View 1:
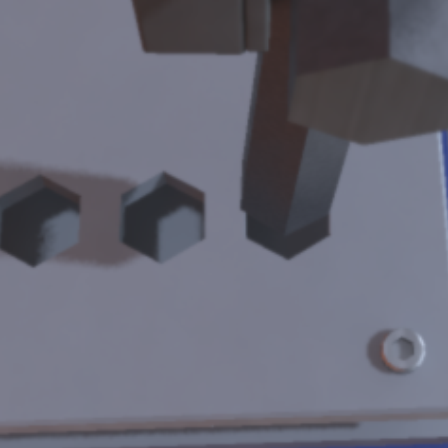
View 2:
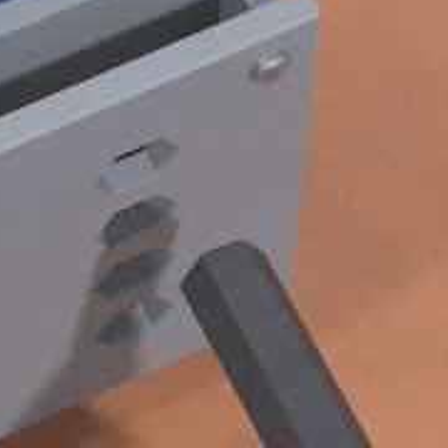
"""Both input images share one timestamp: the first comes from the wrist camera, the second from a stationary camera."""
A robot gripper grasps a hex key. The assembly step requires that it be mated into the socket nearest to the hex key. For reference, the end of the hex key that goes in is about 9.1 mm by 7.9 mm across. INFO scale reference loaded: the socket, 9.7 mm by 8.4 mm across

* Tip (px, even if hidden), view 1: (284, 190)
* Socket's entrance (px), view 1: (287, 213)
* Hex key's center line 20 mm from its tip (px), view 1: (306, 86)
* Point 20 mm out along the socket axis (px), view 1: (285, 129)
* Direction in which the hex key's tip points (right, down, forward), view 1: [-0.11, 0.52, 0.85]
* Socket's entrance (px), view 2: (137, 167)
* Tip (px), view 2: (219, 265)
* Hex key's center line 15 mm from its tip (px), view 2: (289, 394)
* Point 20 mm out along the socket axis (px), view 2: (230, 340)
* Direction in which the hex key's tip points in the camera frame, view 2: [-0.38, -0.67, 0.64]
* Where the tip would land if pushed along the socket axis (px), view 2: (161, 157)
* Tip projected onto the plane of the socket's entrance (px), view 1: (286, 238)
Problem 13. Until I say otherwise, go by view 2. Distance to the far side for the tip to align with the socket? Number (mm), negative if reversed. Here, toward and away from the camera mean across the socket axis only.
-0.8
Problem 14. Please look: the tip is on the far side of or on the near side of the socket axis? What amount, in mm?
Far side, 0.8 mm
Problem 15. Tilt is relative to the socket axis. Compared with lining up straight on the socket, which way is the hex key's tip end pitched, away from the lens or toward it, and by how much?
Away from the lens, 6°
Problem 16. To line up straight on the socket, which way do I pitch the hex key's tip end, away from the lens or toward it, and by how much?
Toward the lens, 6°
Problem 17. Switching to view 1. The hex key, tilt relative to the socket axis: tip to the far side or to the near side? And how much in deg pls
Near side, 1 deg
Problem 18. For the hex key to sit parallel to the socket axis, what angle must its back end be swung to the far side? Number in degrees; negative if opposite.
-1
